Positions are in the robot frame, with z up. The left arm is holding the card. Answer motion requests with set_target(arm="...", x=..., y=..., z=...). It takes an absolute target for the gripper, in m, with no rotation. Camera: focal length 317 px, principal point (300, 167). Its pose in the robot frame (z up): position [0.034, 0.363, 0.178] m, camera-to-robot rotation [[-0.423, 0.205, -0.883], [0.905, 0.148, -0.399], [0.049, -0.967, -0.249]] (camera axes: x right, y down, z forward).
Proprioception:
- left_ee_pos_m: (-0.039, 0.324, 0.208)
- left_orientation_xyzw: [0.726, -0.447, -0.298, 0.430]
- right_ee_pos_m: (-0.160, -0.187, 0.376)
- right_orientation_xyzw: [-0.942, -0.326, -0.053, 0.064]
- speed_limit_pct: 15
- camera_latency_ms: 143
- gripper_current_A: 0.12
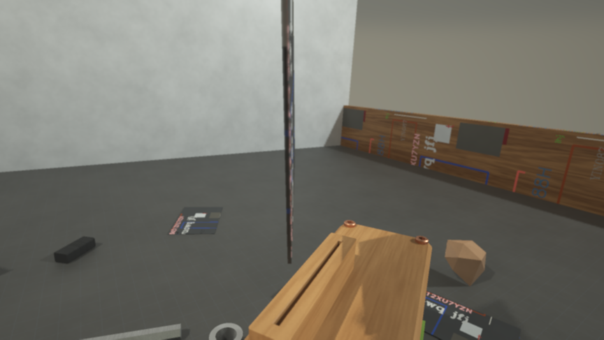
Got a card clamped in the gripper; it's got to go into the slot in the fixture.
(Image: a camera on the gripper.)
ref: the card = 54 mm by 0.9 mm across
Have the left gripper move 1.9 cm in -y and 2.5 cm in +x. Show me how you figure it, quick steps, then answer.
Now at (-0.039, 0.324, 0.208)
Move by (0.025, -0.019, 0.000)
x: -0.039 + 0.025 = -0.014
y: 0.324 - 0.019 = 0.305
z: 0.208 + 0.000 = 0.208
Final answer: set_target(arm="left", x=-0.014, y=0.305, z=0.208)
